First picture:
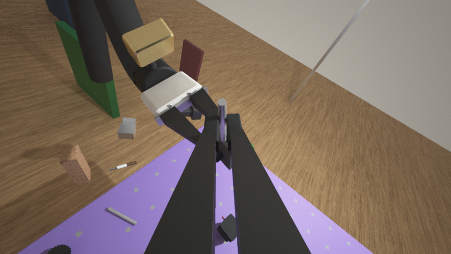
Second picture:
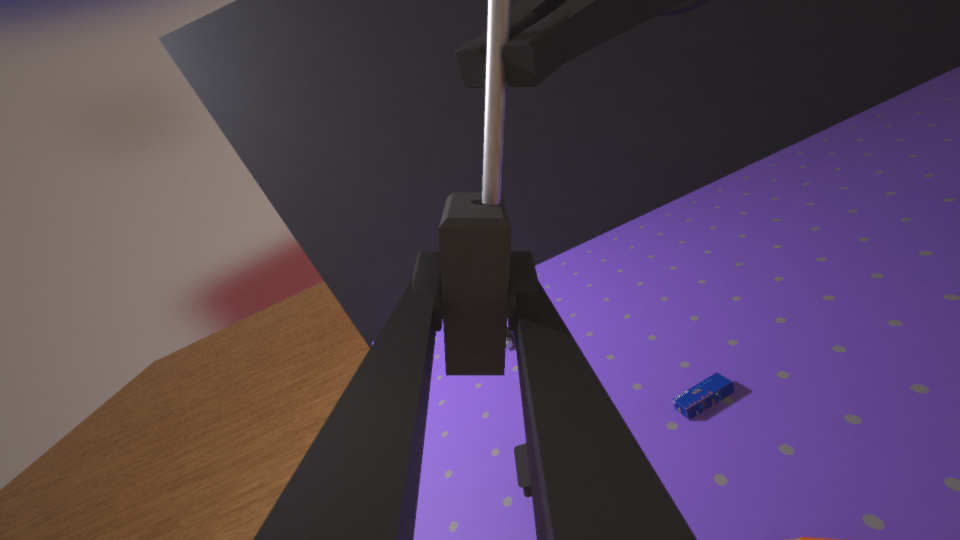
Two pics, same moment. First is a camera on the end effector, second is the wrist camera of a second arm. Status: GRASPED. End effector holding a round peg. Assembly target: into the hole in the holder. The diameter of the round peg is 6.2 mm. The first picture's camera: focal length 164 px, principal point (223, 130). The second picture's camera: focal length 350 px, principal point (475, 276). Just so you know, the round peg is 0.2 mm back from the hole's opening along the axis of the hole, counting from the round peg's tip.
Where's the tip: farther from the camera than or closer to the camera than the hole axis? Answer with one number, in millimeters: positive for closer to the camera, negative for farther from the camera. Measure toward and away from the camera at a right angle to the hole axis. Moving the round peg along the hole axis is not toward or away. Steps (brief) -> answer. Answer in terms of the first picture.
The first picture: tip at (223, 139), hole at (226, 138)
The second picture: tip at (490, 202), hole at (481, 202)
Let g be the gap along the axis, d the offset away from the first picture's camera, and s the offset to the right in the first picture
s ≈ -3.4 mm
In the first picture it looks -0.9 mm out along the axis: 0.43 g + 0.9 d + 0.02 s = -0.9
In the second picture it looks -0.1 mm out along the axis: 0.97 g - 0.2 d + 0.17 s = -0.1
Solving: g = 0.3 mm, d = -1.1 mm
=> 1.1

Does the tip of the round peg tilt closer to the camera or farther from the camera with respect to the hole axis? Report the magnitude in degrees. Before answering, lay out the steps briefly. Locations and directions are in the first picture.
If it were straight, the round peg would be seen about 25° from end-on
It's seen about 23° from end-on
Its tail end leans 25 - 23 = 2° closer to the camera, so its tip points farther from the camera
=> Farther, 2 deg

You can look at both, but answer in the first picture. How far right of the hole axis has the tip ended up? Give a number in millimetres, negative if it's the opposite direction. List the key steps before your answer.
Tip at (223, 139), hole at (226, 138)
Gap along the axis ≈ 0.2 mm
Pushed straight in, it lands at (223, 139)
Its miss has a component of 3.2 px left
Scale that way ≈ 0.96 px/mm
Offset = 3.2 / 0.96 = 3.3 mm
=> -3.3
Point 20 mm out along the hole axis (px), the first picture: (226, 129)
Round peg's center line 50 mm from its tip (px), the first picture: (222, 113)
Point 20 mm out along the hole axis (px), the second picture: (482, 140)
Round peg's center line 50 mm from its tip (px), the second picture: (498, 24)
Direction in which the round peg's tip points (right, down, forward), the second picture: [-0.02, 0.90, 0.43]
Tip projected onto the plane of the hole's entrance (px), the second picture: (490, 203)
